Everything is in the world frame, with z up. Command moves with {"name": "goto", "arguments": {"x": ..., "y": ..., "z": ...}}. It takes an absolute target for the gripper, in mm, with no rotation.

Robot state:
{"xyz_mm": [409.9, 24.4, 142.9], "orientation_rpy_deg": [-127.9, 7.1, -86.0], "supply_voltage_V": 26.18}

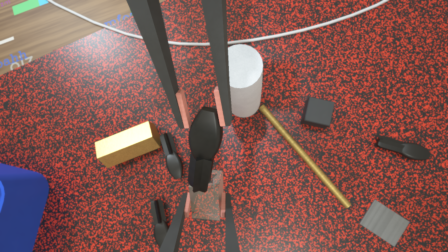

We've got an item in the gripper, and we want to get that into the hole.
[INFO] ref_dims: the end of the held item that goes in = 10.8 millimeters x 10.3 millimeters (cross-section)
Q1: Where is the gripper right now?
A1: [409.9, 24.4, 142.9]
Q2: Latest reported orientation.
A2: [-127.9, 7.1, -86.0]
